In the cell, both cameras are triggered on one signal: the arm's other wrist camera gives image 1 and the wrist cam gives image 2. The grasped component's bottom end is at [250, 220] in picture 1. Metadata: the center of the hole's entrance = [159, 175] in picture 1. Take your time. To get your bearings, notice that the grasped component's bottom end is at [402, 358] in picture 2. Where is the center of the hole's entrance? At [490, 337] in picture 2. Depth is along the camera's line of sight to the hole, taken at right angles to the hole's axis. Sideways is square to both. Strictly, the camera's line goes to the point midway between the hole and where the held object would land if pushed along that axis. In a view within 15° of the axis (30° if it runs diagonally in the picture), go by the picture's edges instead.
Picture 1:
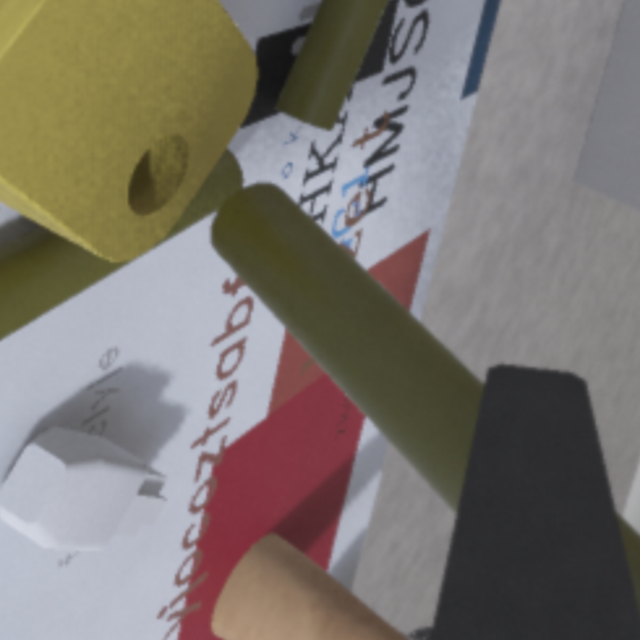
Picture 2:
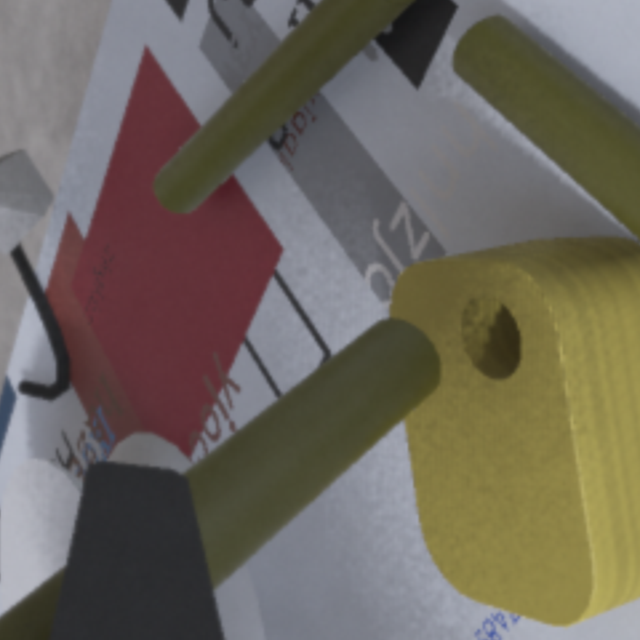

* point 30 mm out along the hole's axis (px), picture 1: [331, 262]
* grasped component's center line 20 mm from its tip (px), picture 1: [328, 301]
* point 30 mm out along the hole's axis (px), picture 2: [321, 377]
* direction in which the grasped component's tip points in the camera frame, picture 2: [0.65, -0.30, 0.70]
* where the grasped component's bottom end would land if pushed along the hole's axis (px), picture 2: [490, 337]
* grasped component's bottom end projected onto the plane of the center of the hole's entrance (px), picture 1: [159, 175]
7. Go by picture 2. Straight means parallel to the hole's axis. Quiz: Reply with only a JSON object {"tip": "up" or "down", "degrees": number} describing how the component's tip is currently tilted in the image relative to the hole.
{"tip": "up", "degrees": 17}
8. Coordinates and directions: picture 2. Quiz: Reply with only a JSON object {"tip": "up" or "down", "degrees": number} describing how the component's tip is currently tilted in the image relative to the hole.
{"tip": "up", "degrees": 17}
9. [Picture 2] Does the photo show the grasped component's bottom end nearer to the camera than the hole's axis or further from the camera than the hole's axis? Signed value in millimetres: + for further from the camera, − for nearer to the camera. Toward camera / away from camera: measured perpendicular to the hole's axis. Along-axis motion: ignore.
0.0
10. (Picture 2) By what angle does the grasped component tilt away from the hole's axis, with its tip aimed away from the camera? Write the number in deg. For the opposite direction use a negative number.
13
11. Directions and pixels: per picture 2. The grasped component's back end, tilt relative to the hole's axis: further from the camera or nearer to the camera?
nearer
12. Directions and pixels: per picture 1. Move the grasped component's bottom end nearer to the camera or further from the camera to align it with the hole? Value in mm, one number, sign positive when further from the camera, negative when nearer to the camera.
0.0
